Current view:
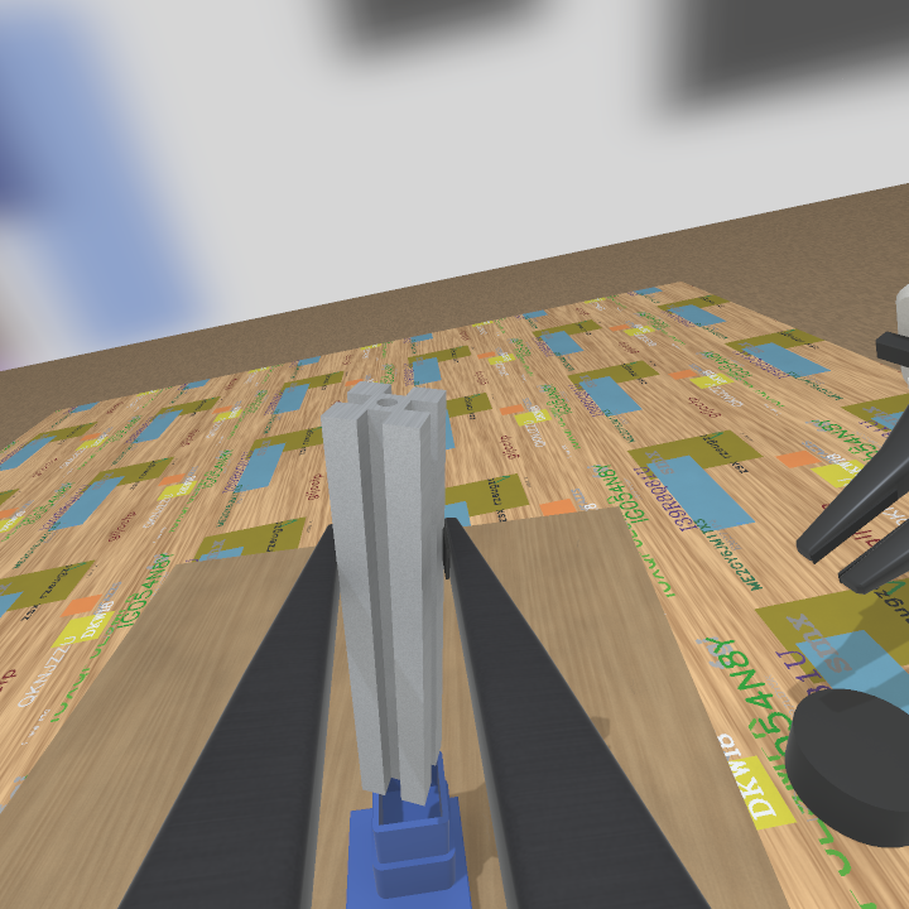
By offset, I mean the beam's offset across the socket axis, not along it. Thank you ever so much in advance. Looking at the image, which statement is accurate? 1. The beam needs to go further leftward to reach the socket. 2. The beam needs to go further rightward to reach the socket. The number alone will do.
2
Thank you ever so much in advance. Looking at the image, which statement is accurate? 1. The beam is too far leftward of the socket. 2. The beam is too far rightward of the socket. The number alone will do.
1
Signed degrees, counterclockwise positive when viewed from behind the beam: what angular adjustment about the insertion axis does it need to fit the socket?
+21
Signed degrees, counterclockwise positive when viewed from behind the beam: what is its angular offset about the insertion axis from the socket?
-21
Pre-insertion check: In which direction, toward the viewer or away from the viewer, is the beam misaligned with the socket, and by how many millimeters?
Toward the viewer, 8 mm
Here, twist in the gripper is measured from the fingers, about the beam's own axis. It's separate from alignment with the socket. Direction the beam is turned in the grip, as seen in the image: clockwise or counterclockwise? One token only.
clockwise
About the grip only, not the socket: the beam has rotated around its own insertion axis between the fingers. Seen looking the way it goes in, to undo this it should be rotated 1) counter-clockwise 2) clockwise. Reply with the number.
1
